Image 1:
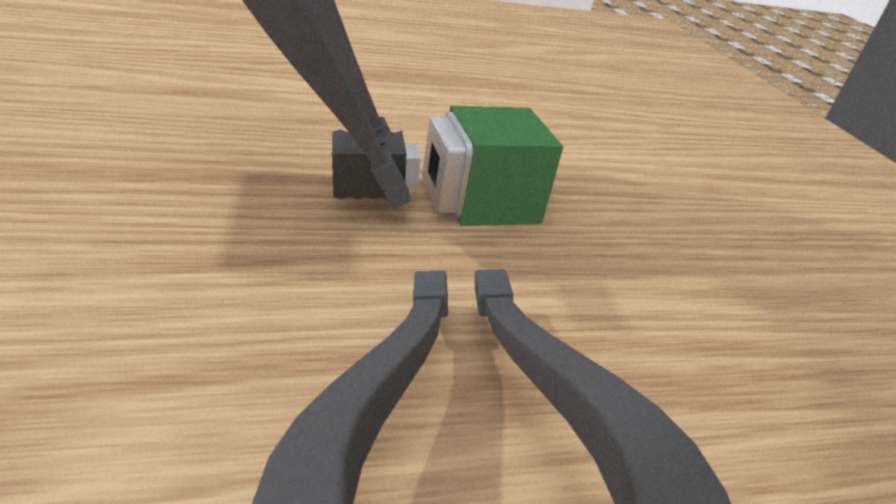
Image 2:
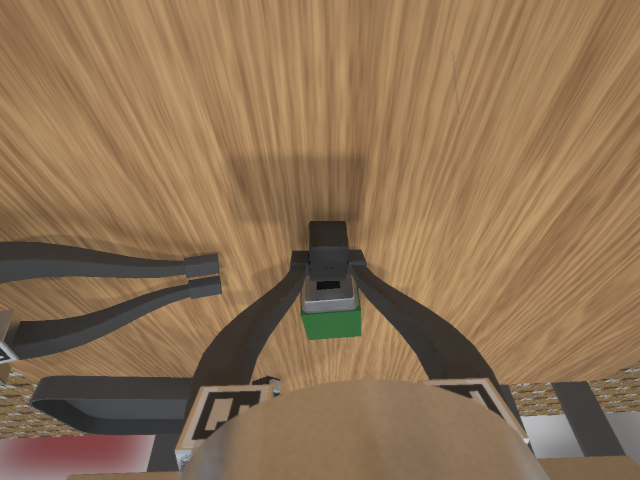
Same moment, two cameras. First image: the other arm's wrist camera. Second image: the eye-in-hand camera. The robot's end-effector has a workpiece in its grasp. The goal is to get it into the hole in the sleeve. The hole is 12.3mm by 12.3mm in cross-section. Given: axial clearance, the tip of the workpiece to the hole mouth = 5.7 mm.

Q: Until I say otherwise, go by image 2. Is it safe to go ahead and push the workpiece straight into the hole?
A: Not yet. Swing the workpiece's tail end 7 degrees to the left and 3 degrees toward the viewer, pivoting on its tip. Then slide it straight in.
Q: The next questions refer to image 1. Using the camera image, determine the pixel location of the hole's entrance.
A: (433, 164)
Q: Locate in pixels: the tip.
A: (418, 164)
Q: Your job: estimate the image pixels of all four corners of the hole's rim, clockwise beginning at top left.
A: (431, 141), (439, 157), (435, 188), (427, 171)
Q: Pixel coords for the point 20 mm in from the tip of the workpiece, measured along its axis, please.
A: (362, 164)
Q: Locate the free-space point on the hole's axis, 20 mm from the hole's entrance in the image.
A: (379, 164)
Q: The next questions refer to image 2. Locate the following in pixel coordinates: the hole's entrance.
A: (327, 279)
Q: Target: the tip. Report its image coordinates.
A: (327, 273)
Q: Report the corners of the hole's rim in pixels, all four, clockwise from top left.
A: (316, 270), (338, 268), (339, 287), (317, 289)
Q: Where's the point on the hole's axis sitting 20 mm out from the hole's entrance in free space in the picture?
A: (324, 257)
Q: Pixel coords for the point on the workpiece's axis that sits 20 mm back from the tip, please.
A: (327, 248)
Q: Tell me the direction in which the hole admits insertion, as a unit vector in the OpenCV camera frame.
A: [0.10, 0.64, 0.76]
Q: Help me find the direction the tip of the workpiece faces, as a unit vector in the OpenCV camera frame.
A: [-0.01, 0.69, 0.73]
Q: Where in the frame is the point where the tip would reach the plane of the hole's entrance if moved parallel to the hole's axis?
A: (327, 279)
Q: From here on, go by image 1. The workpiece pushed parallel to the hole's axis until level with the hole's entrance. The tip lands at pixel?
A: (433, 164)
